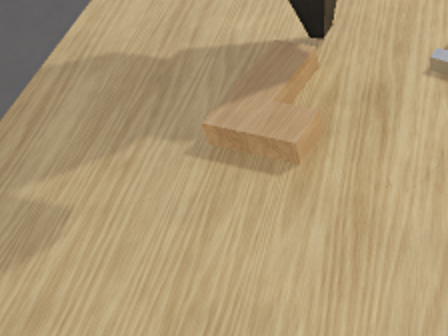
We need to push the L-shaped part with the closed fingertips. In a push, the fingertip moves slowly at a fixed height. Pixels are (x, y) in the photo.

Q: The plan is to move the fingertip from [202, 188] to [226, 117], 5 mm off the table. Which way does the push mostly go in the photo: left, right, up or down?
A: up

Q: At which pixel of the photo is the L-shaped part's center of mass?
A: [269, 102]

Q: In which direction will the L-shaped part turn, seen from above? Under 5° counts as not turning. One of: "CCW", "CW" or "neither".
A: CW
